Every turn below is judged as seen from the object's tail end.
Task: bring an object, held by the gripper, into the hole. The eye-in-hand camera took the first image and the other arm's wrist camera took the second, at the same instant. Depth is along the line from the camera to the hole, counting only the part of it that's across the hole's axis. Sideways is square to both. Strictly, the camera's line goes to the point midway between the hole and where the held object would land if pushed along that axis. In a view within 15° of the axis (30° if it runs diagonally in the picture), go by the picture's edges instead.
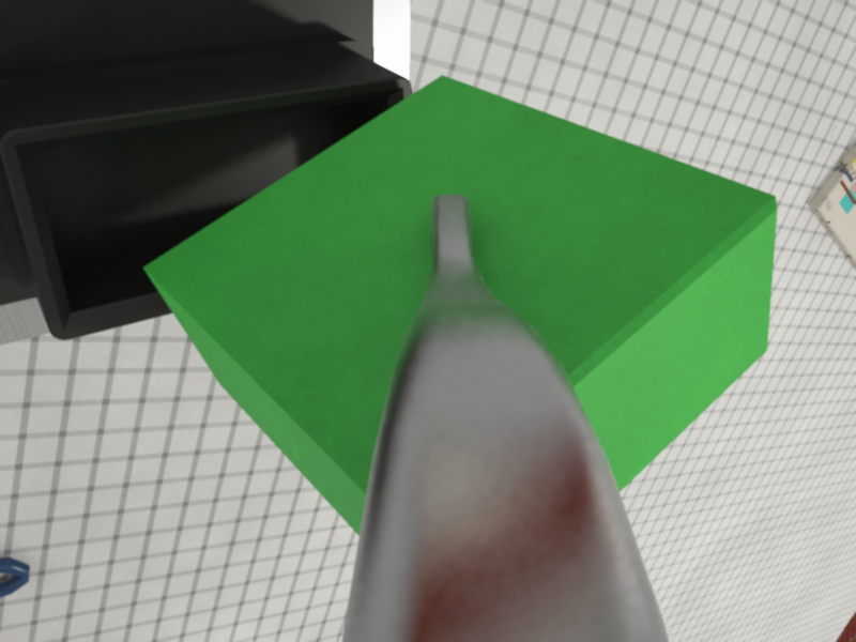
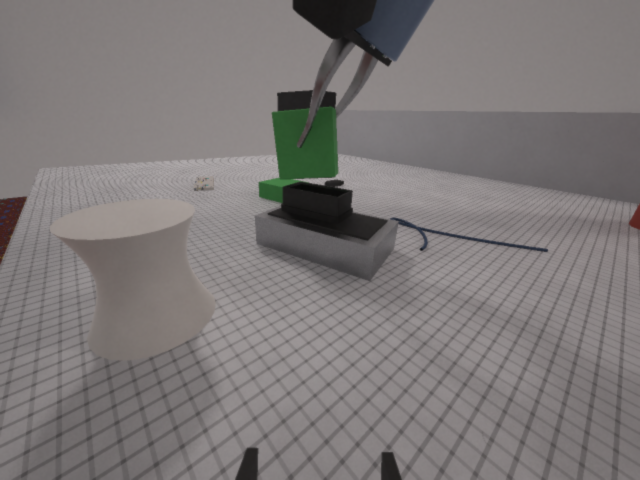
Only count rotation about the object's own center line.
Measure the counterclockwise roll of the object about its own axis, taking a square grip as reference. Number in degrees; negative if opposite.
18

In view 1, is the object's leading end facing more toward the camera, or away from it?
Away

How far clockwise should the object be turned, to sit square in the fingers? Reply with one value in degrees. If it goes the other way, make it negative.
18
